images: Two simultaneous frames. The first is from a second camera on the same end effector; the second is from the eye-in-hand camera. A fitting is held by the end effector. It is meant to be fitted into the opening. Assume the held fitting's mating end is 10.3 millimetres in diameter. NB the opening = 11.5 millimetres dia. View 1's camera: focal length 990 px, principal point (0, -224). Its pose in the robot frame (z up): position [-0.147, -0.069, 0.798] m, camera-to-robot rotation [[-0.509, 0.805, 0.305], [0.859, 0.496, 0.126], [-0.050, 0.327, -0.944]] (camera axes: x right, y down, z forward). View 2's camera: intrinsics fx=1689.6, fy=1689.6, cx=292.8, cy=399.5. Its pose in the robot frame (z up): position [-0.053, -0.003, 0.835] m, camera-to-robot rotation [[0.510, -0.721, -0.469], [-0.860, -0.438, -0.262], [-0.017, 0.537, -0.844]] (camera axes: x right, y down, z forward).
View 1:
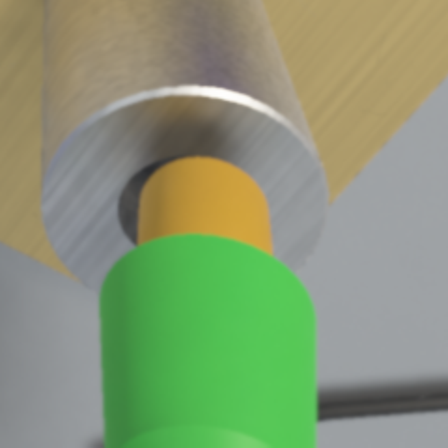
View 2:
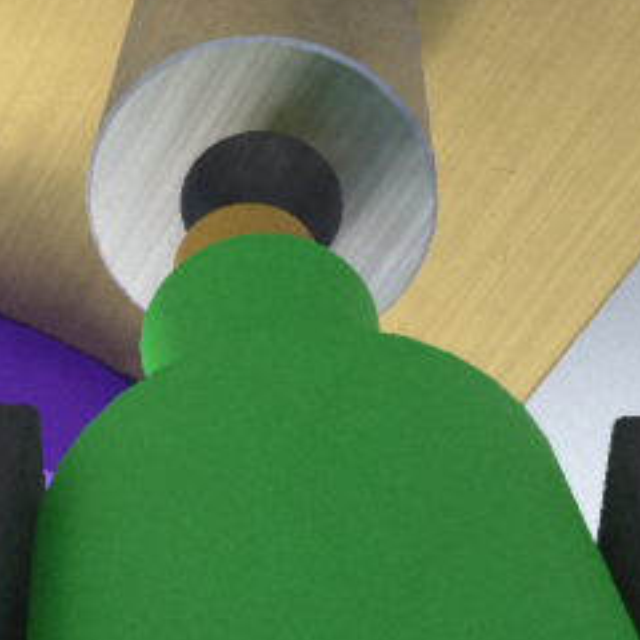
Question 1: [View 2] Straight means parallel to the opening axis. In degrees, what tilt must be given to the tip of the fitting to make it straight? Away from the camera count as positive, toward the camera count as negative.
-2°

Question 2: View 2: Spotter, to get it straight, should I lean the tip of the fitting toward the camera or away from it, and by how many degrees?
Toward the camera, 2°

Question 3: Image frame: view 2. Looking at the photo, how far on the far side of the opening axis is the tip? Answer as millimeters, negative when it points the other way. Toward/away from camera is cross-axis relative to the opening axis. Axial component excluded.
3.4

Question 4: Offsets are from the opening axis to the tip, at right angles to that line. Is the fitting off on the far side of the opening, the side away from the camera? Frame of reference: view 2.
Yes

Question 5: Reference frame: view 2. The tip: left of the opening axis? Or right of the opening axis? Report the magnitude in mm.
0.7 mm left

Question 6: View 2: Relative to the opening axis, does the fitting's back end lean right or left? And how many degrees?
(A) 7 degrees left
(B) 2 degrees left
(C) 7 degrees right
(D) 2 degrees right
C

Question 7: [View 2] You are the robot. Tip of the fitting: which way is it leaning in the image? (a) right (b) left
b
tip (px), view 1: (203, 205)
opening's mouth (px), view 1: (184, 210)
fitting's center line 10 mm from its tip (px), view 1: (205, 308)
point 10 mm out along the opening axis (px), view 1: (200, 307)
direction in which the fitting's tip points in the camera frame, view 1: [0.18, -0.35, 0.92]
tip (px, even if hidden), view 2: (246, 268)
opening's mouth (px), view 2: (261, 206)
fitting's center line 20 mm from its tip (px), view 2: (275, 417)
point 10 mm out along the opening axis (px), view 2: (256, 274)
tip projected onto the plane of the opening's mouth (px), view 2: (248, 248)
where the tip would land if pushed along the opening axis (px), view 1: (198, 179)
